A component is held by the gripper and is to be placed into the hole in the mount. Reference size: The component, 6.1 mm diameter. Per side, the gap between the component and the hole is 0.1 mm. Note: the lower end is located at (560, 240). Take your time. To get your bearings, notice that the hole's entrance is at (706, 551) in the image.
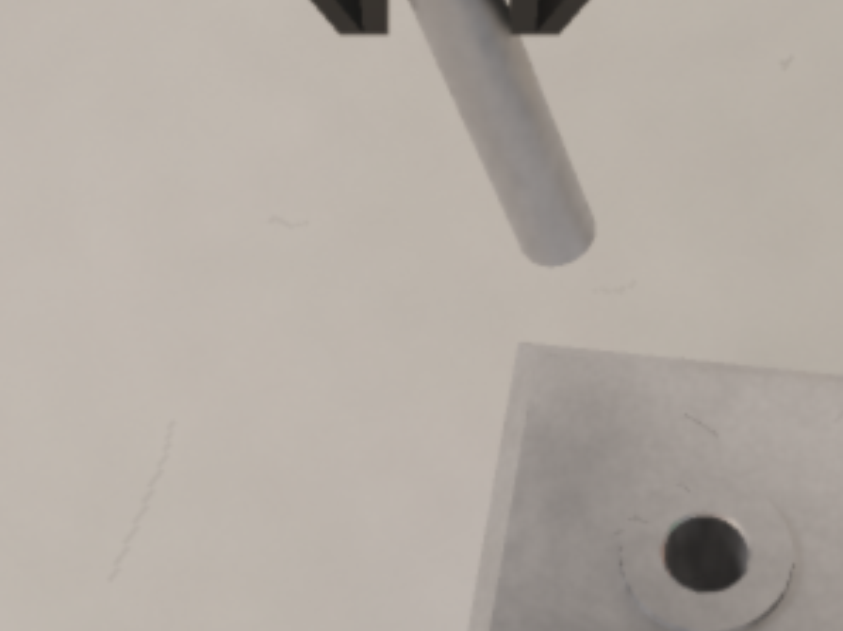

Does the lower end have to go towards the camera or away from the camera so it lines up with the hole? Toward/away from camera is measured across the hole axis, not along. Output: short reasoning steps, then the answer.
Lower end at (560, 240), hole at (706, 551)
Gap along the axis ≈ 12.2 mm
Pushed straight in, it lands at (565, 323)
Its miss has a component of 229.3 px away from the camera
Scale that way ≈ 11.01 px/mm
Offset = 229.3 / 11.01 = 20.8 mm
=> towards

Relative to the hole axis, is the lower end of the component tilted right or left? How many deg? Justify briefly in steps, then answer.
Lower end at (560, 240)
20 mm back along its center line: (491, 79)
If it were straight, that would be at (550, 82)
The difference has a component of 59.3 px left
At about 14.14 px/mm, that's 59.3 / 14.14 = 4.2 mm
Its tail end leans asin(4.2 / 20) = 12° that way, so its lower end points right
=> 12° right

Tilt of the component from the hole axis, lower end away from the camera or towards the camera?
towards

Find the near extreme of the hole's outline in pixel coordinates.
(707, 589)

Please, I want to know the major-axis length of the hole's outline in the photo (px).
84

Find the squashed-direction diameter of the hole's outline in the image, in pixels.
75

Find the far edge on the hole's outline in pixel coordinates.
(704, 514)

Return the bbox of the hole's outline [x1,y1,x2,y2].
[664, 514, 748, 589]

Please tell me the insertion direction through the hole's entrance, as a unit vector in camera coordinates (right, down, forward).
[0.10, 0.55, 0.83]

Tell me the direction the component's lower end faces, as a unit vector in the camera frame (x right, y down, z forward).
[0.31, 0.56, 0.77]
